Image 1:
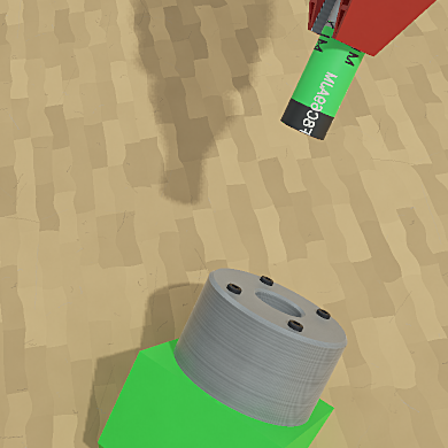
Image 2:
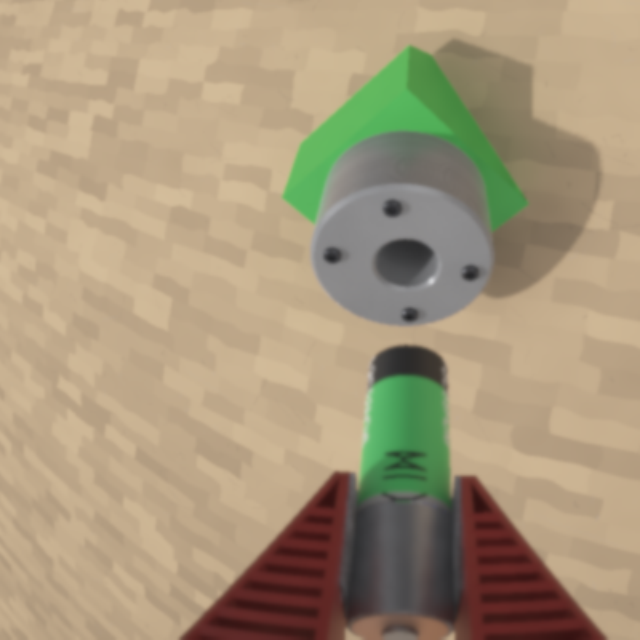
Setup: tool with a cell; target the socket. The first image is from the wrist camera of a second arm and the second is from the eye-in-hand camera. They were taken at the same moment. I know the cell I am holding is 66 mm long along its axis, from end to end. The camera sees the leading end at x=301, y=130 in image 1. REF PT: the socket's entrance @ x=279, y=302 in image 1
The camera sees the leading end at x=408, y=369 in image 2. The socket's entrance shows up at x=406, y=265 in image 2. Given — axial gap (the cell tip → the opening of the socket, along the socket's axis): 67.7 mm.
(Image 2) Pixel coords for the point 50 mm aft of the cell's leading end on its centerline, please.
x=402, y=559
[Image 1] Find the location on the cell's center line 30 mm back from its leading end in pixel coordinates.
x=335, y=59
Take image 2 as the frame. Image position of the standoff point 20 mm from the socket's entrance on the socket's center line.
x=404, y=306
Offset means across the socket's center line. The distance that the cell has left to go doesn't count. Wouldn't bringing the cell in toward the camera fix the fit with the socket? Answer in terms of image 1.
No
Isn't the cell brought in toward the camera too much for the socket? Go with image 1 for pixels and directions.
Yes
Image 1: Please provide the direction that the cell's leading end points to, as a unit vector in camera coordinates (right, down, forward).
[-0.40, 0.90, 0.18]
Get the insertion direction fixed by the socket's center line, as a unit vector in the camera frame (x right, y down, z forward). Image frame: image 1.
[-0.40, 0.90, 0.18]
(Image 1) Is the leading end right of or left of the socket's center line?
Left
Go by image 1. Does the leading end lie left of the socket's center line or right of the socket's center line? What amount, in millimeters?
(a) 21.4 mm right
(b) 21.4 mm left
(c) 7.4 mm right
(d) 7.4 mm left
b
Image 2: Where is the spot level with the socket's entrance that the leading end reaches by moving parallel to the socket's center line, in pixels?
x=413, y=208
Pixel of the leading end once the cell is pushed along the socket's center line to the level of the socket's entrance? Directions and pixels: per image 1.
x=228, y=283
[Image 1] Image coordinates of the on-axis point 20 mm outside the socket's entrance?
x=300, y=259
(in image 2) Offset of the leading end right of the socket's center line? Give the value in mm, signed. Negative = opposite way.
1.6
